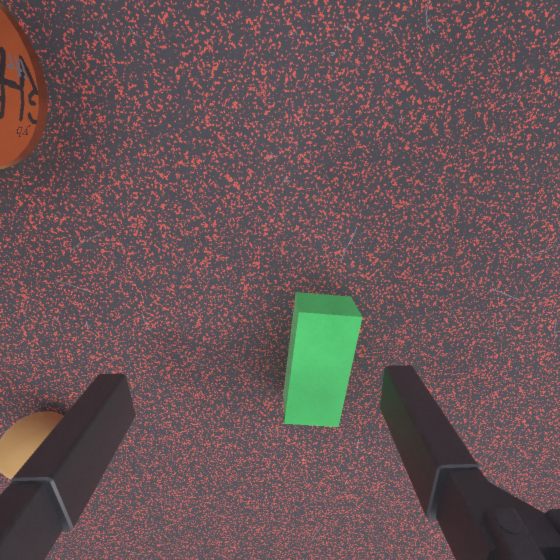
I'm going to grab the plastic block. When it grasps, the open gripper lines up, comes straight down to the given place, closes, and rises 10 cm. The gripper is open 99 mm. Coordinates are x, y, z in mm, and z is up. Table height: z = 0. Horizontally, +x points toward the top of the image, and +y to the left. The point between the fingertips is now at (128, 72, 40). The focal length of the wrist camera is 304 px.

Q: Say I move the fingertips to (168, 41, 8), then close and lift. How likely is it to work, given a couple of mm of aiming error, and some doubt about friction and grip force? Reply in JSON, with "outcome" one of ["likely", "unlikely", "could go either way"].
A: {"outcome": "unlikely"}
